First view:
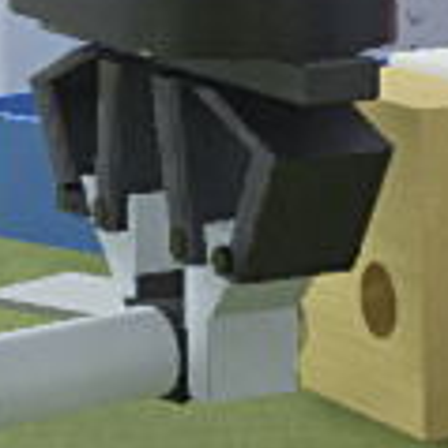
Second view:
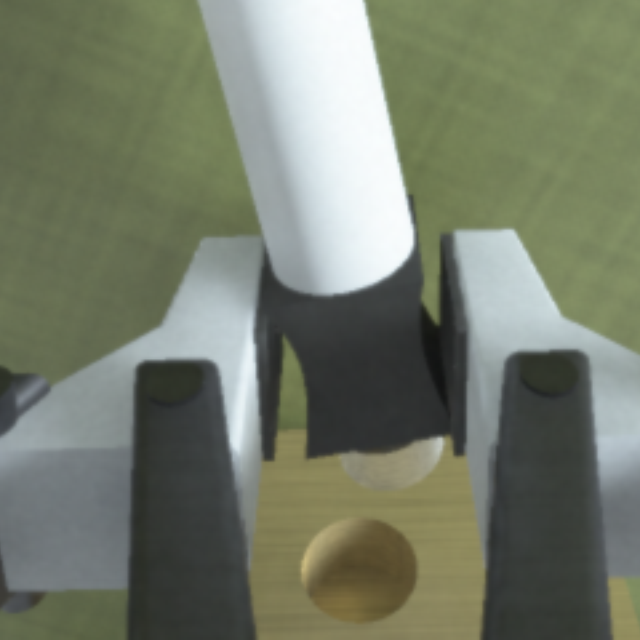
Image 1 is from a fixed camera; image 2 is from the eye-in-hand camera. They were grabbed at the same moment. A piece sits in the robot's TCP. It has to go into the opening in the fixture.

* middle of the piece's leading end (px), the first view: (288, 322)
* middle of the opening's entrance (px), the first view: (378, 300)
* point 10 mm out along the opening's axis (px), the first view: (321, 308)
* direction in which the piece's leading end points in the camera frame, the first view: [0.81, -0.18, 0.56]
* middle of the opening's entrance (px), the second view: (359, 567)
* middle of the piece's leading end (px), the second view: (392, 449)
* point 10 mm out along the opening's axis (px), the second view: (357, 498)
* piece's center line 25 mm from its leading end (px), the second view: (343, 251)
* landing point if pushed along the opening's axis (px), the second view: (394, 546)
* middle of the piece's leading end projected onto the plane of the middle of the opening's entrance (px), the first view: (366, 311)

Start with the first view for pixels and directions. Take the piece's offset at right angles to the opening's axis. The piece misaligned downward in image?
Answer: Yes

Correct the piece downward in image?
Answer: No

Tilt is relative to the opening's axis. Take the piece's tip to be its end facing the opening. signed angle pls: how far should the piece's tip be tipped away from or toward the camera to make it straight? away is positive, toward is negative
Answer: -9°

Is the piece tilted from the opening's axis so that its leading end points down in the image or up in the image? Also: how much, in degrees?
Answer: 4° up

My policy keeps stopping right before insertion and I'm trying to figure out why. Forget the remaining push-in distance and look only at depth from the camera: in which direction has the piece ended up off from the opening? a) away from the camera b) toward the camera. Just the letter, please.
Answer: a
